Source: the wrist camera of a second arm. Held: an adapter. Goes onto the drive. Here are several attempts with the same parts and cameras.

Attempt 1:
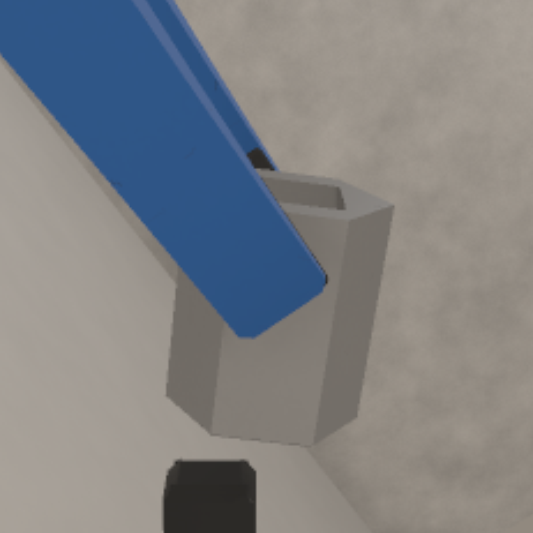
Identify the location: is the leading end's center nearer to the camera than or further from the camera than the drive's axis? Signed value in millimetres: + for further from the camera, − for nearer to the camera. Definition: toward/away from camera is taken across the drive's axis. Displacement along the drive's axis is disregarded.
-0.2

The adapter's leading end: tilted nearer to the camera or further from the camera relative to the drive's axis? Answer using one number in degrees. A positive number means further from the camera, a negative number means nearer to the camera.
3

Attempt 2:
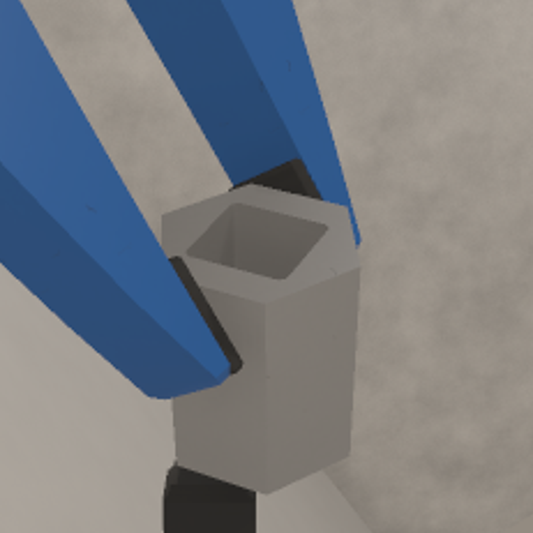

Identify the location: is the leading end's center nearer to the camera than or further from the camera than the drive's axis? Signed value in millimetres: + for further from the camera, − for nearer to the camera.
-2.7

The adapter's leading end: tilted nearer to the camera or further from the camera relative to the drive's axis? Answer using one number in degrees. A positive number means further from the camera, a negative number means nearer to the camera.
20

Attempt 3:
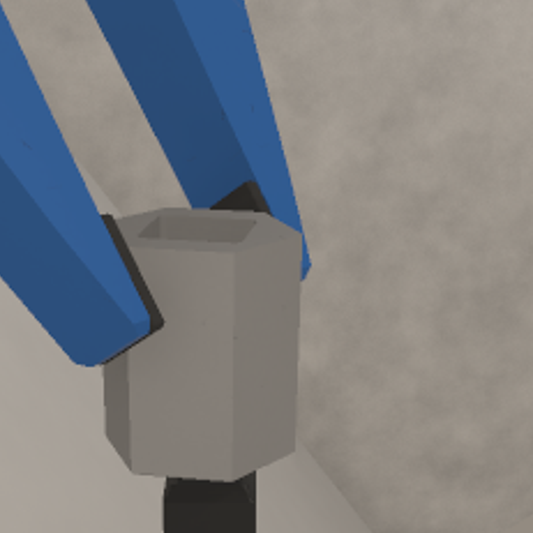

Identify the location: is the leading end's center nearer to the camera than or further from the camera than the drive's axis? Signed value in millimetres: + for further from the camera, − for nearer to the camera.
-2.2

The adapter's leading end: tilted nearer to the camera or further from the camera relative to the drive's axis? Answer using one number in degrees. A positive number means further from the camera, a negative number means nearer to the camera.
2

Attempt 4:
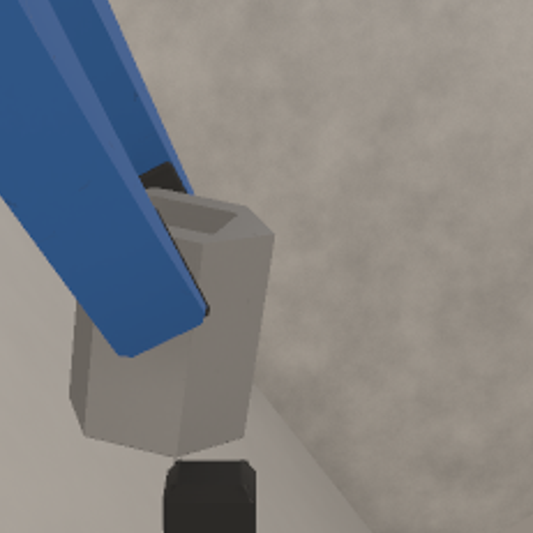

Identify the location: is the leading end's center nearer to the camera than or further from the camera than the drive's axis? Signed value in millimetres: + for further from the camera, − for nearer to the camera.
7.2

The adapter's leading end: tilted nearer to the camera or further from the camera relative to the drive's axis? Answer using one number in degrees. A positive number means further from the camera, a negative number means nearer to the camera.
4

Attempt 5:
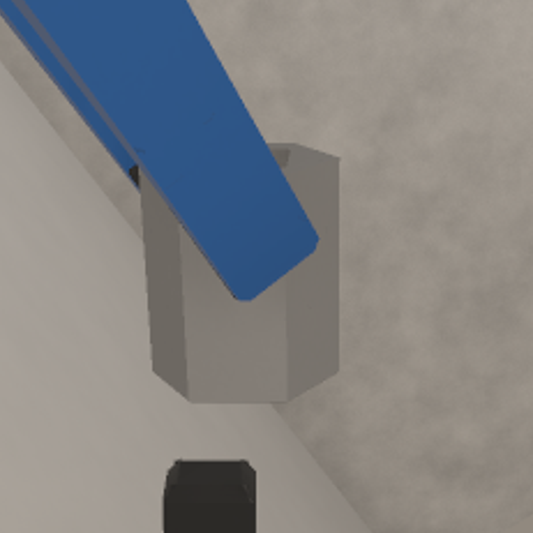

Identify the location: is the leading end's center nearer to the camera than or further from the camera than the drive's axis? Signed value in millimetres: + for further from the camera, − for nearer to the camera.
6.8

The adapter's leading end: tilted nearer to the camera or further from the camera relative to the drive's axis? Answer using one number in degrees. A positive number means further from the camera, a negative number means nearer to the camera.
3

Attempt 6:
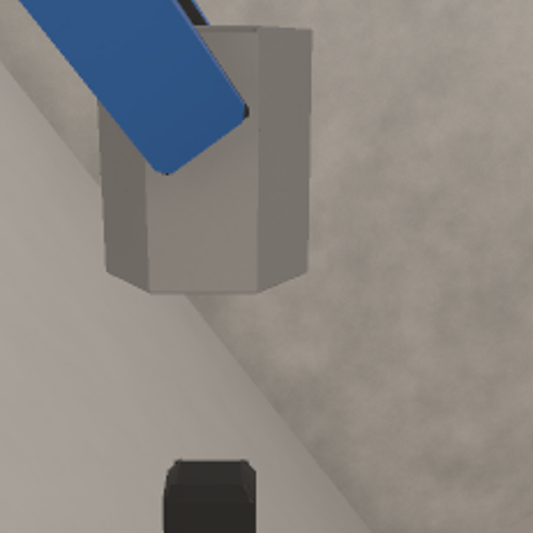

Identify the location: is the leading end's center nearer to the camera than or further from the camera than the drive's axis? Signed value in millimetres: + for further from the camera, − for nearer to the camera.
0.0

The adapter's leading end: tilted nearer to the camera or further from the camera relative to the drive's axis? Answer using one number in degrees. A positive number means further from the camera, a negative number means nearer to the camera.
0

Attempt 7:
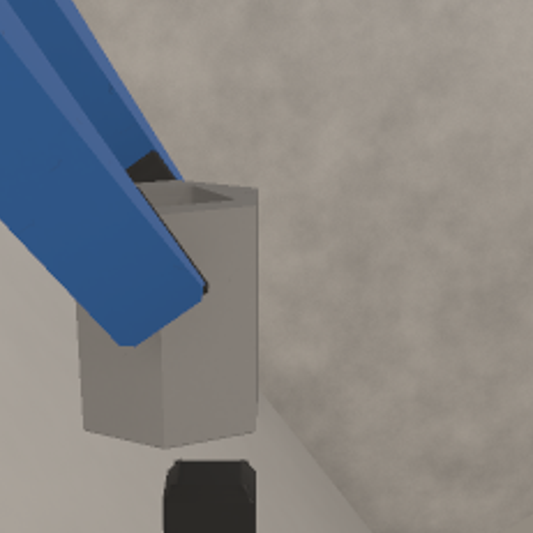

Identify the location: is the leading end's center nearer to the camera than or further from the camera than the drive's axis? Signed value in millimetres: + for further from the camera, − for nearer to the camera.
0.5

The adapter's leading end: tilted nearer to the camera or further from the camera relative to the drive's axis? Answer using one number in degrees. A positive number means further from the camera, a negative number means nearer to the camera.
0

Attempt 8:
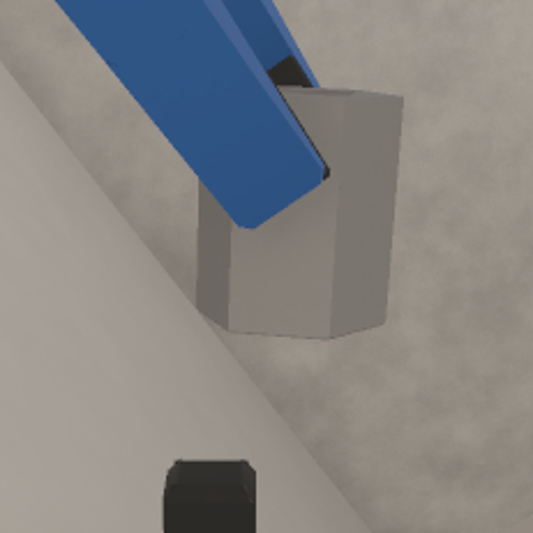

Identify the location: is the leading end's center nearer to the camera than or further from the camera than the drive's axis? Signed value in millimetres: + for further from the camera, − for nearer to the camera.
6.3

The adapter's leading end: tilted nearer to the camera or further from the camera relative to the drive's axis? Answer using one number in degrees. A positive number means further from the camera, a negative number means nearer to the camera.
-2
